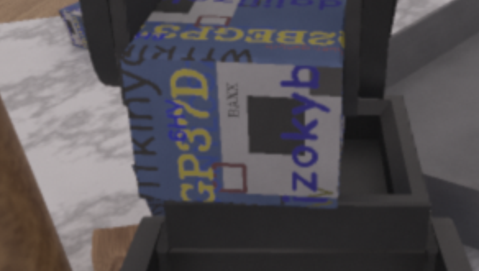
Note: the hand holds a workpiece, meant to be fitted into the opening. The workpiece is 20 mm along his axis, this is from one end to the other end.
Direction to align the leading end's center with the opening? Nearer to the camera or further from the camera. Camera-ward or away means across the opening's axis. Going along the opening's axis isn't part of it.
further
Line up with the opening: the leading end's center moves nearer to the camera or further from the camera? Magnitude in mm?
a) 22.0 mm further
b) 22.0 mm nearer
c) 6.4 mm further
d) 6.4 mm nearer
c
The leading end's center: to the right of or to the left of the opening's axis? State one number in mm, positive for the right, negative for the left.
-7.2
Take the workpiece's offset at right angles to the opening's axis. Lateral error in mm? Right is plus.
-7.2 mm
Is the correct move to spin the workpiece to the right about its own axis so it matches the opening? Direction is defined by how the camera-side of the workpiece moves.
yes
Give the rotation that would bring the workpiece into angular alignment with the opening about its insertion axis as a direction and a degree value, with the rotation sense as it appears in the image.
anticlockwise 4.5 deg
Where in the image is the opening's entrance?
(298, 141)
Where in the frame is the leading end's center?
(250, 158)
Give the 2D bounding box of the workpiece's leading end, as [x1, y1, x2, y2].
[144, 117, 340, 208]
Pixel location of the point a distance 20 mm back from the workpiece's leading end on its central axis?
(246, 24)
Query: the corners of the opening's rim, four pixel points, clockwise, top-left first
(216, 102), (380, 104), (396, 187), (199, 185)
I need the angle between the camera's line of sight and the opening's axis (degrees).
63.0°
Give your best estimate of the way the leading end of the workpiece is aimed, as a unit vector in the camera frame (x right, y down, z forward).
[-0.03, 0.81, 0.59]
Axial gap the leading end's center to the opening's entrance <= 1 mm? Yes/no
yes
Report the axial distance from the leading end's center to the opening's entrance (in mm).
0.4 mm
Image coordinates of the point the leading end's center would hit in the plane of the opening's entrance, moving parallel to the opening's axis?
(250, 161)
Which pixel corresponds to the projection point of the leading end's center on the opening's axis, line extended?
(298, 138)
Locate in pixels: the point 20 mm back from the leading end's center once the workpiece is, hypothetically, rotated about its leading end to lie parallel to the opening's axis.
(246, 24)
